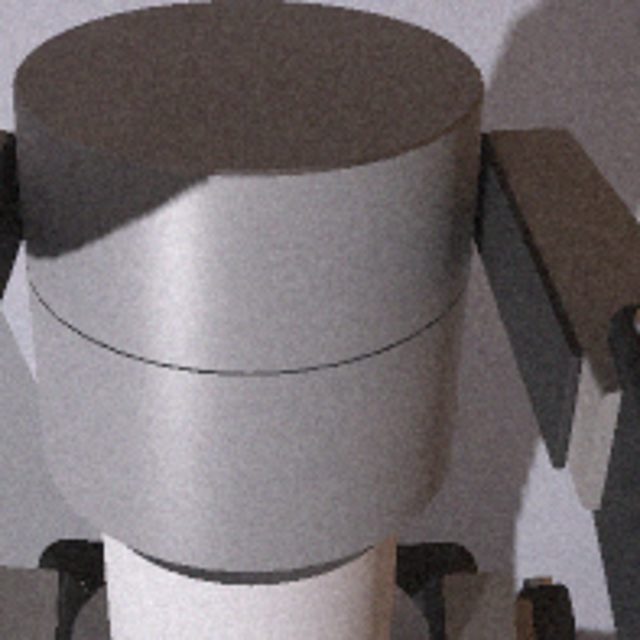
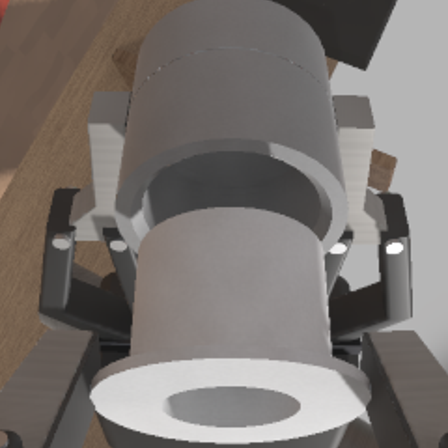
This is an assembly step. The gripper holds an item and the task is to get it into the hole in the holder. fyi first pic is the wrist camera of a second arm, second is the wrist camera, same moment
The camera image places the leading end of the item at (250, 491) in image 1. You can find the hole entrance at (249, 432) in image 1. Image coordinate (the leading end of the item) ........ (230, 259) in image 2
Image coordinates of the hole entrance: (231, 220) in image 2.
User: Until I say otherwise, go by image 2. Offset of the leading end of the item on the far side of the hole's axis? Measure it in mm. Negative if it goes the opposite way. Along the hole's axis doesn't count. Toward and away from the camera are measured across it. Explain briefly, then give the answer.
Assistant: Leading end at (230, 259), hole at (231, 220)
Gap along the axis ≈ 8.6 mm
Pushed straight in, it lands at (230, 221)
Its miss has a component of 0.6 px farther from the camera
Scale that way ≈ 3.26 px/mm
Offset = 0.6 / 3.26 = 0.2 mm
Answer: +0.2

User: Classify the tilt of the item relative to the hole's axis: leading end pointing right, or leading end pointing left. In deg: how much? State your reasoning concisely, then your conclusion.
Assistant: Leading end at (230, 259)
20 mm back along its center line: (230, 363)
If it were straight, that would be at (230, 359)
The difference has a component of 0.1 px right
At about 6.11 px/mm, that's 0.1 / 6.11 = 0.0 mm
Its rear end leans asin(0.0 / 20) = 0° that way
Answer: 0°

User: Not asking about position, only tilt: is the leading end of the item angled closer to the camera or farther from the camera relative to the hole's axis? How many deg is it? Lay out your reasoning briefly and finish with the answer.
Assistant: Leading end at (230, 259)
20 mm back along its center line: (230, 363)
If it were straight, that would be at (230, 359)
The difference has a component of 4.1 px farther from the camera
At about 2.63 px/mm, that's 4.1 / 2.63 = 1.6 mm
Its rear end leans asin(1.6 / 20) = 5° that way, so its leading end points closer to the camera
Answer: closer, 5°
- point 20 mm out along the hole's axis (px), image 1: (249, 559)
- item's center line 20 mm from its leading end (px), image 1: (250, 616)
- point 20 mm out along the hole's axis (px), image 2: (231, 313)
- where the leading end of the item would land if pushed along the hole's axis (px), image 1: (249, 433)

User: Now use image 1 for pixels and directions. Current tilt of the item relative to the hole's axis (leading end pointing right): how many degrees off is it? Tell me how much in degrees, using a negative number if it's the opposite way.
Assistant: 0
